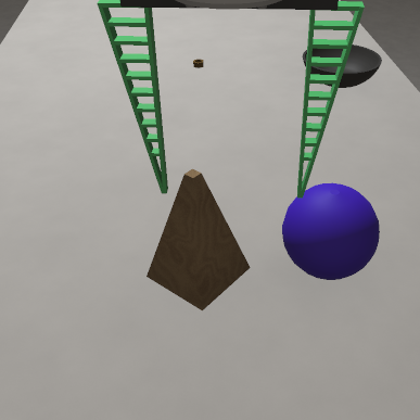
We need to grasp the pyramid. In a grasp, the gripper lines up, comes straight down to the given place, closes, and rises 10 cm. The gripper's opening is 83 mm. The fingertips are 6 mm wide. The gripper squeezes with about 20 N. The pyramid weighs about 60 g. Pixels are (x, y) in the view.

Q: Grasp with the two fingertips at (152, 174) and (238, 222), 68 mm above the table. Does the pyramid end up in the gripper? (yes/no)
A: yes
